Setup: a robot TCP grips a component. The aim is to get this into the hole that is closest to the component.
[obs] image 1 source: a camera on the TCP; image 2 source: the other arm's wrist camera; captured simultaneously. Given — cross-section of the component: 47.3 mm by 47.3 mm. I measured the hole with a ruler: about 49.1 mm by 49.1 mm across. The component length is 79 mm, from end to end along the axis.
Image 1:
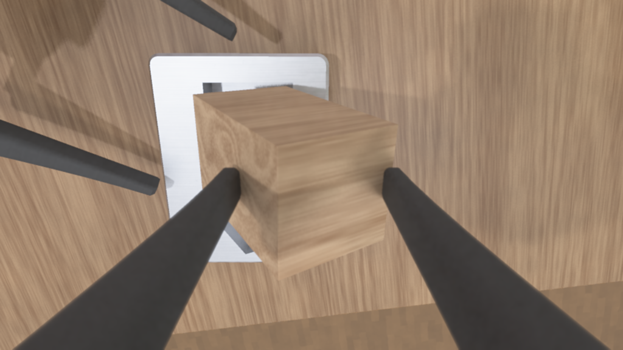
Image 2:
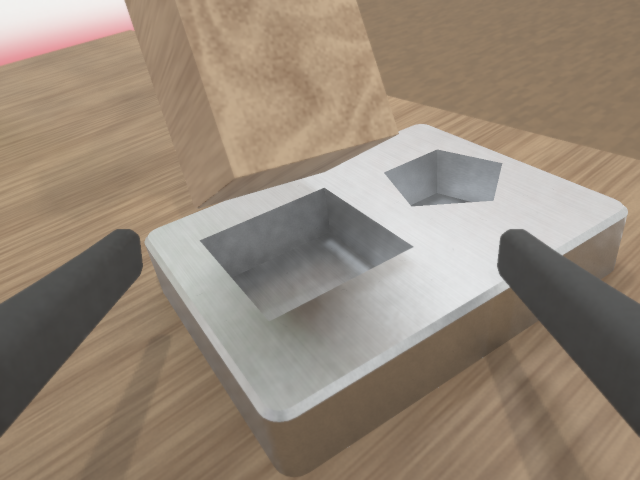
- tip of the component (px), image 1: [244, 137]
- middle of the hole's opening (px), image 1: [249, 127]
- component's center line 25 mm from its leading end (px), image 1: [266, 152]
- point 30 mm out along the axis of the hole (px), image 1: [239, 139]
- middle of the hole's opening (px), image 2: [301, 243]
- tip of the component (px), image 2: [289, 174]
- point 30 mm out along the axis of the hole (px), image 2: [286, 156]
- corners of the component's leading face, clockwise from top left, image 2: [195, 209], [234, 178], [399, 134], [325, 171]
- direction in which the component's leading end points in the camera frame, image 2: [0.31, 0.95, 0.04]
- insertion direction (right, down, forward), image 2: [0.12, 0.81, 0.57]
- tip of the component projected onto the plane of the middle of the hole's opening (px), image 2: [300, 241]
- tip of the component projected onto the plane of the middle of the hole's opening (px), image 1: [251, 128]

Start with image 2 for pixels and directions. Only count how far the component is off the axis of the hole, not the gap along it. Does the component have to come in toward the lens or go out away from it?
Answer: in

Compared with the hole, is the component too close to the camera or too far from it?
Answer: Too far

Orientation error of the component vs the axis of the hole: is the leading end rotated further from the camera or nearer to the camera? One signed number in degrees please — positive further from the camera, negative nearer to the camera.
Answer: -33

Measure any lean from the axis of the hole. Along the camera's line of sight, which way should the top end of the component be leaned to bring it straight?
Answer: Toward the camera

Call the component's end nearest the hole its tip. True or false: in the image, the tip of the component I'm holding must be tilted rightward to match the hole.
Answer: False

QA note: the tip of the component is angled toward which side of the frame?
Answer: Right

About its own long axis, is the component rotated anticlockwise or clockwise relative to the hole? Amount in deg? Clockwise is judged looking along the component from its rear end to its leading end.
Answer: 0°
